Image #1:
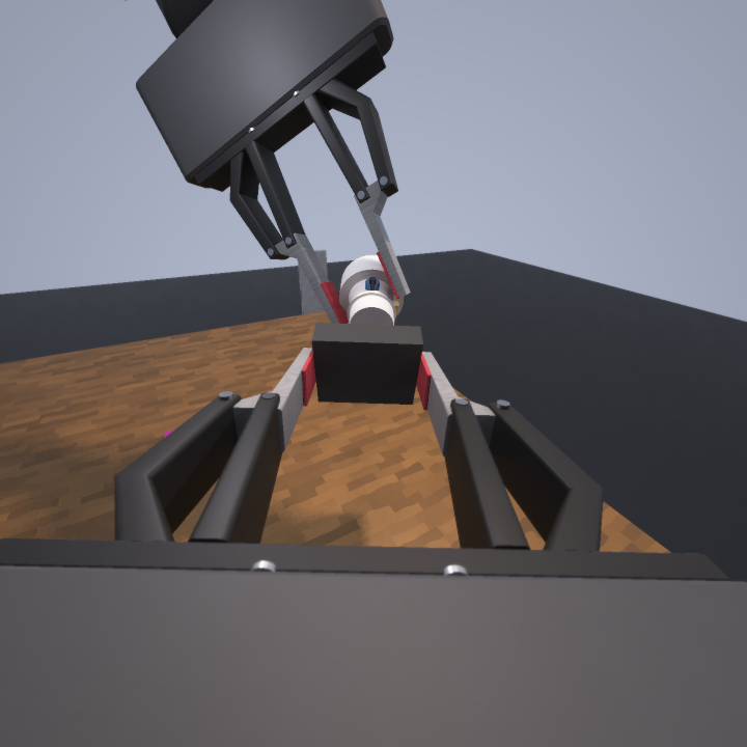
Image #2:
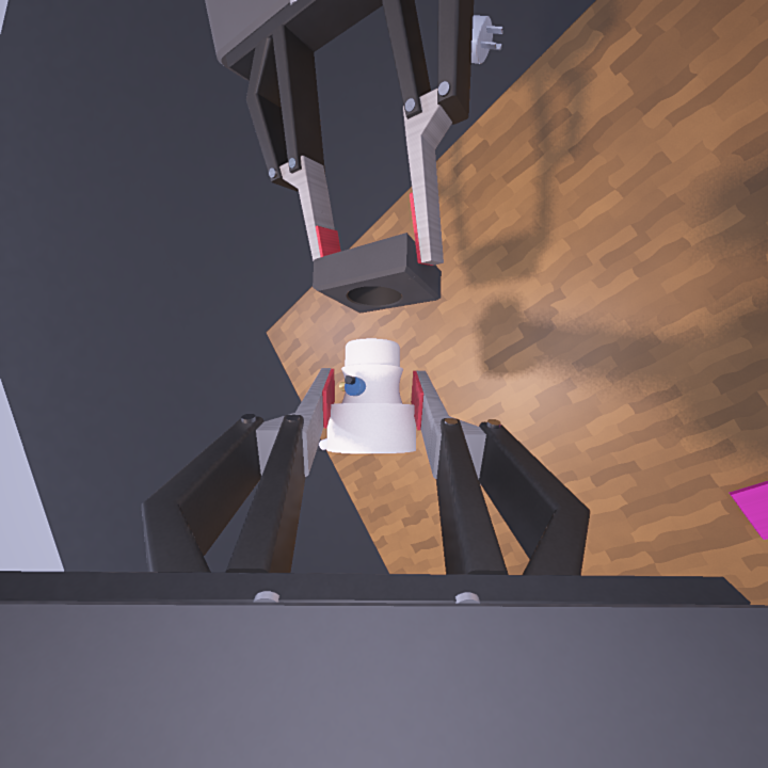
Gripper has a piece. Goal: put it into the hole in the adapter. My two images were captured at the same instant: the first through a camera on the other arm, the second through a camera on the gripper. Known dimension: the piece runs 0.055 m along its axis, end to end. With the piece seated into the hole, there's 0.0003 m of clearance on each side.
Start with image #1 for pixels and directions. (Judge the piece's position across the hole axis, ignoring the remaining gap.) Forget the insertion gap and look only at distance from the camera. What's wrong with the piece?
Too close to the camera.
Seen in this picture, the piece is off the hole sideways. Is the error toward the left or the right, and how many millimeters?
Toward the left, 1.1 mm
